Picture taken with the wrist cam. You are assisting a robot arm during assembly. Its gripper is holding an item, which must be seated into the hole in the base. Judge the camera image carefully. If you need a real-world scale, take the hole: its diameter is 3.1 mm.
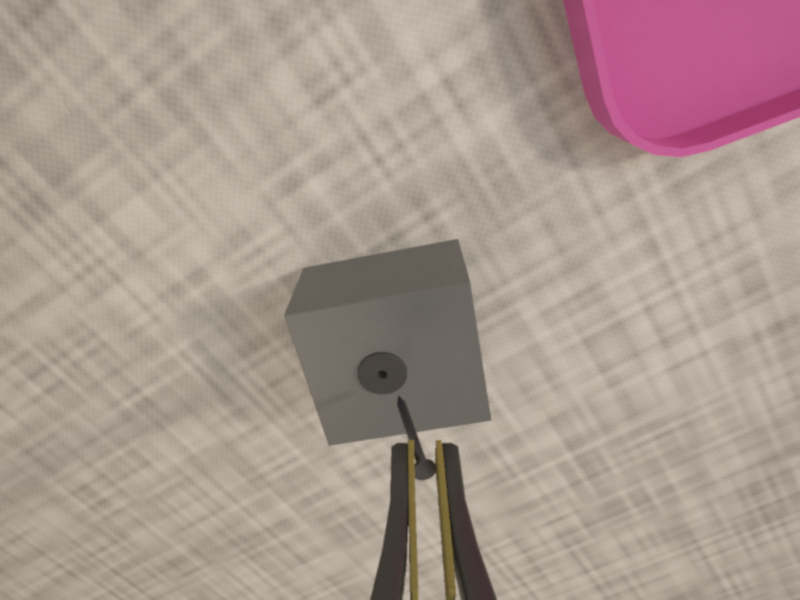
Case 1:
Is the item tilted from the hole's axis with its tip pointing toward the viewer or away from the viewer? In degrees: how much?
away, 1°
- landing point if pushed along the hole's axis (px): (398, 377)
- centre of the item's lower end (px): (398, 396)

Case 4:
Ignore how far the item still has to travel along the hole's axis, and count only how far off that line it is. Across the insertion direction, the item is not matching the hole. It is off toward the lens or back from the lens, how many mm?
Back from the lens, 0.7 mm.

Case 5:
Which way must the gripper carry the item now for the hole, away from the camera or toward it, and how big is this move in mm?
Toward the camera, 0.7 mm.

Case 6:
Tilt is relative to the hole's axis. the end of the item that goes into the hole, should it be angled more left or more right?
right

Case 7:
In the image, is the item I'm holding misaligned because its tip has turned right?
No

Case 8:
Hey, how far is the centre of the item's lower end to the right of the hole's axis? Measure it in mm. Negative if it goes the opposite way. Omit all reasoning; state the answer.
5.1

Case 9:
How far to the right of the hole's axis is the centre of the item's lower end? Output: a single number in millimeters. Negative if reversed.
5.1
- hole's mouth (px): (382, 375)
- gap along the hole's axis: 9.3 mm
